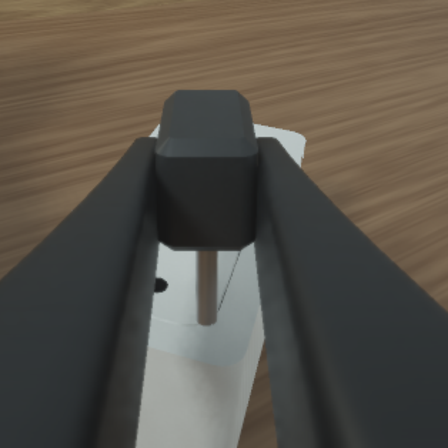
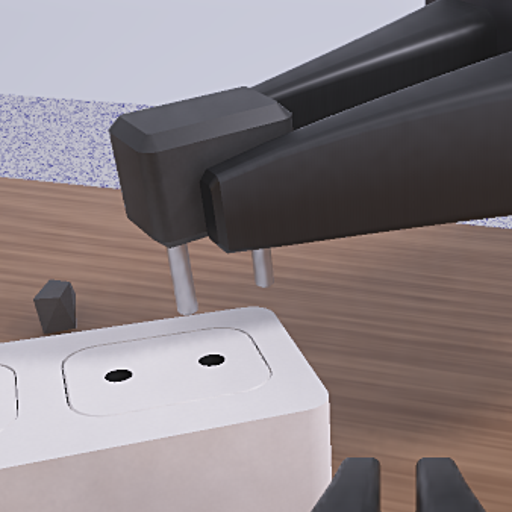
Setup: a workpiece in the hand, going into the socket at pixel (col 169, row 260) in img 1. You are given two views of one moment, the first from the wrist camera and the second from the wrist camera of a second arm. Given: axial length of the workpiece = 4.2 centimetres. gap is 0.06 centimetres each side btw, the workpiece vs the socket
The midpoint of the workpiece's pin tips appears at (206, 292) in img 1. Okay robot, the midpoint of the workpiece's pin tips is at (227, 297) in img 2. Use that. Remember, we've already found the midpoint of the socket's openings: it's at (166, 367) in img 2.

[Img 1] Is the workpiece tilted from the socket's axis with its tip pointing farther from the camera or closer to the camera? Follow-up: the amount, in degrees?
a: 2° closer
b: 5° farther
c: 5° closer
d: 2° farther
c

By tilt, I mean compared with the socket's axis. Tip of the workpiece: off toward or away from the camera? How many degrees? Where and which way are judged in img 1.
Toward, 5°

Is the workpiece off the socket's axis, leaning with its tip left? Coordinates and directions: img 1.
No

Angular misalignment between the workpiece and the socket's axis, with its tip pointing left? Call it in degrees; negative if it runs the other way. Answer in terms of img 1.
-5

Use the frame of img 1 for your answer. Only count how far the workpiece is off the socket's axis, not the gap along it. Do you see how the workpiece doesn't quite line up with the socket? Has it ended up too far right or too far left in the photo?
It's ended up too far right.

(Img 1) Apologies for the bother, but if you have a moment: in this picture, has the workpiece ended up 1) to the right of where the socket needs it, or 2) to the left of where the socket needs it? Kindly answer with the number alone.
1

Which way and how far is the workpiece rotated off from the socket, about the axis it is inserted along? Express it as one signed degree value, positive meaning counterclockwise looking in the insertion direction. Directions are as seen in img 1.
+15°

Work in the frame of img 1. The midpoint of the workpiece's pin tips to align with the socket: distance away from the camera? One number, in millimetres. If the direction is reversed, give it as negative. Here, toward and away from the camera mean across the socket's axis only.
19.2
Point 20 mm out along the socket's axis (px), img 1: (174, 192)
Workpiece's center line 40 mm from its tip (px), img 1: (206, 119)
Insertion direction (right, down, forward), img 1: [-0.09, 0.91, 0.40]
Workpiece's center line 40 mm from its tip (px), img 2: (200, 117)
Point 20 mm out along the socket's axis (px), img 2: (153, 277)
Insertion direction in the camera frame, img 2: [-0.01, 0.87, 0.49]
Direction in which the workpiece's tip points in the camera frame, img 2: [0.01, 0.80, 0.60]
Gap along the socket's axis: 7.9 mm
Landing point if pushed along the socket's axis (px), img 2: (230, 329)
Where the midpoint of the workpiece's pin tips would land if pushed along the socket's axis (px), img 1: (203, 320)

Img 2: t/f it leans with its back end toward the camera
true
